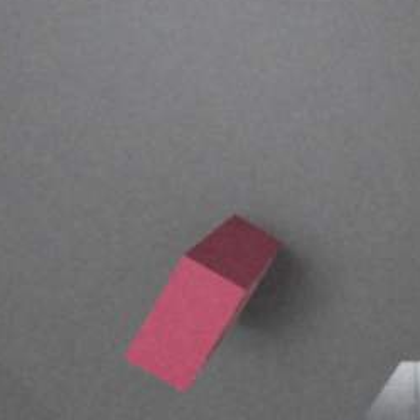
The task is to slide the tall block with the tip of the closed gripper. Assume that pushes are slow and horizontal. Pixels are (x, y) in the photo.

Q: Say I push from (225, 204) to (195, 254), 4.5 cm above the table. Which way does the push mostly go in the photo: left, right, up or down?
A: down

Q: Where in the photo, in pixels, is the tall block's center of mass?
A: (212, 293)

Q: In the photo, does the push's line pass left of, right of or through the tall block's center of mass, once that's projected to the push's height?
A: Left of it

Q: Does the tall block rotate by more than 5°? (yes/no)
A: yes
